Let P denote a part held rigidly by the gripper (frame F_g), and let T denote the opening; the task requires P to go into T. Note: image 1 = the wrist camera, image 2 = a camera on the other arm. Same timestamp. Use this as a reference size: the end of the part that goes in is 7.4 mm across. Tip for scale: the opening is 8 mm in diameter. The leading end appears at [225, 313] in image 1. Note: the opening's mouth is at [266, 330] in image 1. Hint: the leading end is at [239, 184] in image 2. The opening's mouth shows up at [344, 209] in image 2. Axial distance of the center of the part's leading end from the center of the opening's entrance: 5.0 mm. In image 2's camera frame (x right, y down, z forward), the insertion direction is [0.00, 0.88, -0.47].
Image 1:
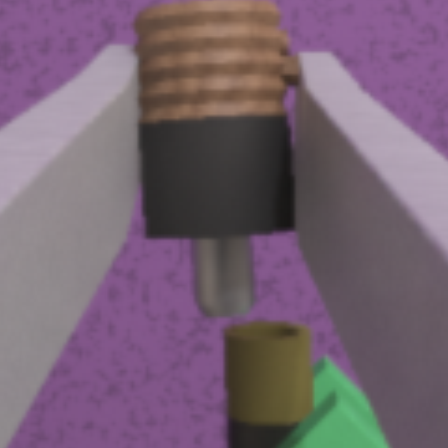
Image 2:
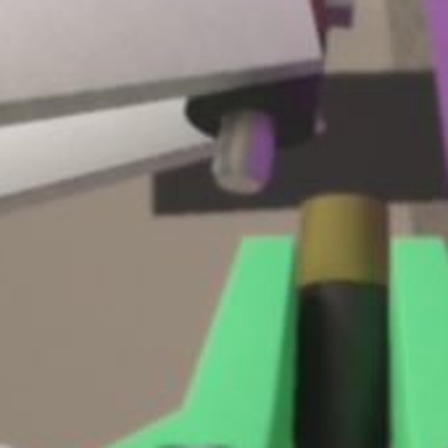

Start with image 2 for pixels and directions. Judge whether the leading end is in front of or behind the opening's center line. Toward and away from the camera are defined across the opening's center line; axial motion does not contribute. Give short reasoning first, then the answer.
Image 2: leading end at [239, 184], opening at [344, 209]
Image 1: leading end at [225, 313], opening at [266, 330]
Let g be the gap along the axis, d the offset away from image 2's camera, and s the offset to the right in image 2
s ≈ -13.7 mm
In image 2 it looks 3.2 mm out along the axis: 0.95 g - 0.32 d - 0.02 s = 3.2
In image 1 it looks -4.7 mm across the axis (right is positive): -1.0 d - 0.08 s = -4.7
Solving: g = 5.0 mm, d = 5.8 mm
=> Behind
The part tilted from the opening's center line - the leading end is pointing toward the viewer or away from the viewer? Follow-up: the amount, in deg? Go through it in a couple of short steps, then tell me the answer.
Leading end at [239, 184]
10 mm back along its center line: [250, 116]
If it were straight, that would be at [244, 115]
The difference has a component of 0.9 px away from the viewer
At about 2.98 px/mm, that's 0.9 / 2.98 = 0.3 mm
Its rear end leans asin(0.3 / 10) = 2° that way, so its leading end points toward the viewer
=> 2° toward
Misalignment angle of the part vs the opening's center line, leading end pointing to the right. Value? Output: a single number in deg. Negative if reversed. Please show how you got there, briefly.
Leading end at [239, 184]
10 mm back along its center line: [250, 116]
If it were straight, that would be at [244, 115]
The difference has a component of 6.6 px to the right
At about 7.31 px/mm, that's 6.6 / 7.31 = 0.9 mm
Its rear end leans asin(0.9 / 10) = 5° that way, so its leading end points to the left
=> -5
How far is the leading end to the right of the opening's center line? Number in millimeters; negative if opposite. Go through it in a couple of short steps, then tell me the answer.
Leading end at [239, 184], opening at [344, 209]
Gap along the axis ≈ 5.0 mm
Pushed straight in, it lands at [236, 220]
Its miss has a component of 107.8 px to the left
Scale that way ≈ 7.85 px/mm
Offset = 107.8 / 7.85 = 13.7 mm
=> -13.7
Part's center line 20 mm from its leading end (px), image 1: [214, 142]
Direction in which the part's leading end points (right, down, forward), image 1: [0.06, 0.99, -0.15]
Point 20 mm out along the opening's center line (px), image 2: [347, 68]
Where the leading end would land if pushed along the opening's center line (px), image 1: [227, 357]
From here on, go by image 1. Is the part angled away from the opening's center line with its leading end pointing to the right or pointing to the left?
Right
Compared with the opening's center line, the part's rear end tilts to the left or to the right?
Left
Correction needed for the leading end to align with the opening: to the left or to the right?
Right
